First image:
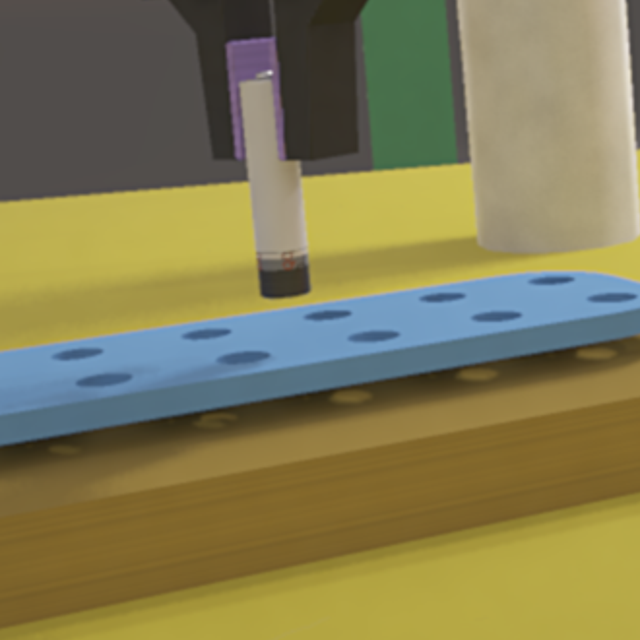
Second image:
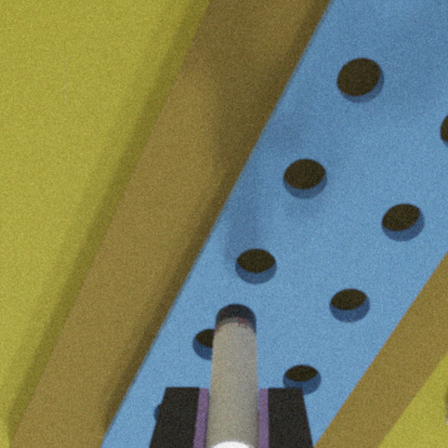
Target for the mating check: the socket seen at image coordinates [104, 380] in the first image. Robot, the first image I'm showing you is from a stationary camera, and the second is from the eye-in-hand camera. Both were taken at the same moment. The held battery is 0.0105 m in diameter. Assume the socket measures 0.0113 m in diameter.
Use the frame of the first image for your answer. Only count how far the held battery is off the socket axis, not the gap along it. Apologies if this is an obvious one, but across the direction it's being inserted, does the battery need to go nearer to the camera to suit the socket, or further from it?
nearer
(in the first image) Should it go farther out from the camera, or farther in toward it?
Farther in toward the camera, 8 mm.
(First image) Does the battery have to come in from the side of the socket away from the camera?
Yes
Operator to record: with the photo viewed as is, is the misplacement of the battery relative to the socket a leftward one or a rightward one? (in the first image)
Rightward
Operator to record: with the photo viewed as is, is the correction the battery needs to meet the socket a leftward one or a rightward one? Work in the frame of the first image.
Leftward
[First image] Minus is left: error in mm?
37 mm
